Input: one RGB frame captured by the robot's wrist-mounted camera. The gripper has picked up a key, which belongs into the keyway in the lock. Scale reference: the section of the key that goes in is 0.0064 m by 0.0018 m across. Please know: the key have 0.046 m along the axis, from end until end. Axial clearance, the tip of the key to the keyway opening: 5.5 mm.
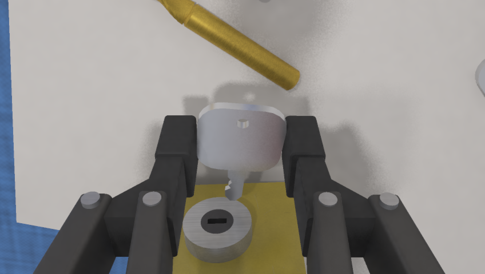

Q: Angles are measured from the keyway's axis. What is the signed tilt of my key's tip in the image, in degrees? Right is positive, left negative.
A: -7°

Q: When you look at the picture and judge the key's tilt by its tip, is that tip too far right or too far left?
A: The tip is too far left.

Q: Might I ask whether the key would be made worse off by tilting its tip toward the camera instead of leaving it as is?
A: No

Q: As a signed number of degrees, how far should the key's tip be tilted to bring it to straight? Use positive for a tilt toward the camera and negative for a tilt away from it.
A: +11°

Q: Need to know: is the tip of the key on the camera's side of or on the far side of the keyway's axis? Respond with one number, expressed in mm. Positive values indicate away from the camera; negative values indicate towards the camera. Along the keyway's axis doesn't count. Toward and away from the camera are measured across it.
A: 5

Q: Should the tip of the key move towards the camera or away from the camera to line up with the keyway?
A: towards
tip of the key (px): (232, 198)
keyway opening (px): (217, 221)
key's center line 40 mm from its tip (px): (242, 122)
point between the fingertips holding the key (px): (240, 137)
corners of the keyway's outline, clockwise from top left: (207, 218), (226, 218), (226, 223), (207, 223)
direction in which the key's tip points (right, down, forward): [-0.10, 0.70, 0.70]
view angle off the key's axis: 37°
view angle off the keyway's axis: 44°
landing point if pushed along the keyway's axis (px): (233, 209)
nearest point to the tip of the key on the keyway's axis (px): (216, 210)
